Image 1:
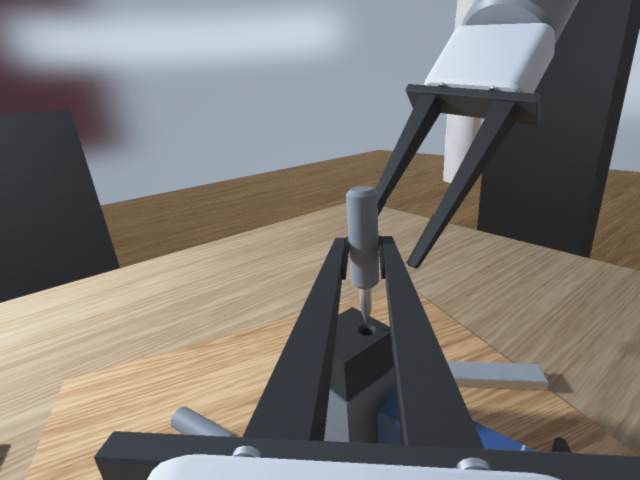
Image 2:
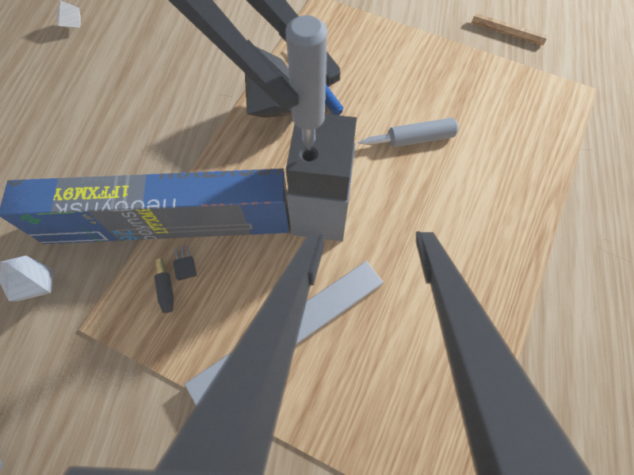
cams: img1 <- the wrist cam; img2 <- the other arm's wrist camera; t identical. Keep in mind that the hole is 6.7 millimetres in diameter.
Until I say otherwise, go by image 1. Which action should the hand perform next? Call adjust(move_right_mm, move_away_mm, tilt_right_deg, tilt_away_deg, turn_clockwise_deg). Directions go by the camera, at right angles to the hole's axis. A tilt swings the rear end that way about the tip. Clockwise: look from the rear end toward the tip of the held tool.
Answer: adjust(0.0, -0.3, 0, 0, 0)
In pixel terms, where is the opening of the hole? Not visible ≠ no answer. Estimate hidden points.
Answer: (366, 329)
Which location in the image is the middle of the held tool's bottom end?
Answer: (366, 323)
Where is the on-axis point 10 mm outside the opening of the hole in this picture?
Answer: (366, 313)
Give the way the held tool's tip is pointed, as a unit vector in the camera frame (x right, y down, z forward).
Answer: [0.08, 0.93, 0.36]
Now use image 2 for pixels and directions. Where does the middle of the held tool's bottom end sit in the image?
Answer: (309, 149)
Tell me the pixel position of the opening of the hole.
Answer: (308, 154)
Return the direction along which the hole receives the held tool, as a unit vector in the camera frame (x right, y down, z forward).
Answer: [0.00, 0.39, 0.92]
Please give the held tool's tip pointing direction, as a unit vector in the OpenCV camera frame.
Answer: [0.00, 0.39, 0.92]
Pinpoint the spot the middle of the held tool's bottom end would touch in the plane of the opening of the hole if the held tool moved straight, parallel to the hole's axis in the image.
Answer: (309, 154)
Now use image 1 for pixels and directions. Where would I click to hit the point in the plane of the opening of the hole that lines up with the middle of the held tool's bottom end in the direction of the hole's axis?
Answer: (366, 329)
